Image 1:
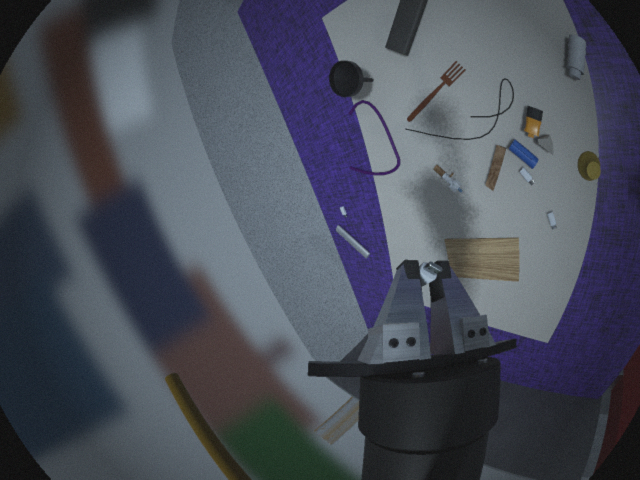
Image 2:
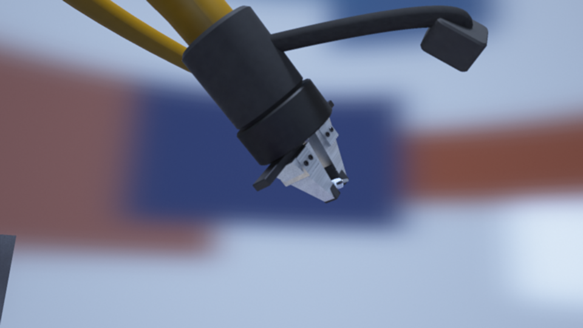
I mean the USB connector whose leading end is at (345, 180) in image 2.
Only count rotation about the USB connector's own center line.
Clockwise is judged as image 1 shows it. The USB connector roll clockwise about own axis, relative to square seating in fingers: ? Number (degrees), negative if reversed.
28

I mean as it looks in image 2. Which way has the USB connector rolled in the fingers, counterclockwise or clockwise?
Clockwise

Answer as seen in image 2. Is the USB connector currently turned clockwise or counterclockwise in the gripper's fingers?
Clockwise

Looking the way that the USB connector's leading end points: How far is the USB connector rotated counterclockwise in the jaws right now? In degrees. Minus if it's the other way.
28
